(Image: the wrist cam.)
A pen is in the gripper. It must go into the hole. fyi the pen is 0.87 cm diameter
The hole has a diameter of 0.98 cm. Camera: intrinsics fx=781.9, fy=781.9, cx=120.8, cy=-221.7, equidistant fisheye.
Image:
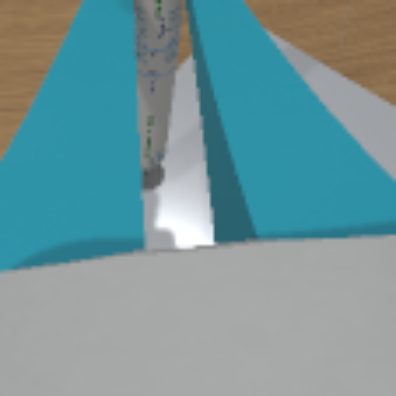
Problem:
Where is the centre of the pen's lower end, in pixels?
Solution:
[145, 172]
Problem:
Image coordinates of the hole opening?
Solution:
[144, 173]
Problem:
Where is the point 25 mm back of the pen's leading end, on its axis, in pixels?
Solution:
[148, 133]
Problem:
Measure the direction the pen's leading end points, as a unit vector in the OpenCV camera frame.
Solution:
[0.00, 0.76, 0.64]
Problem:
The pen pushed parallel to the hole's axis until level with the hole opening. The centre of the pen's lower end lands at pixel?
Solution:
[144, 185]
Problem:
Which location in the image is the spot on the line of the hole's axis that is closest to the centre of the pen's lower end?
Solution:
[145, 160]
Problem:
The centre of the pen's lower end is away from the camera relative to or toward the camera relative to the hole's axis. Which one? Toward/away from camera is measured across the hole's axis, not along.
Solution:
toward
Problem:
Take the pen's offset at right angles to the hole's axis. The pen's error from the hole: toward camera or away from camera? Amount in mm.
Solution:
Toward camera, 3.5 mm.
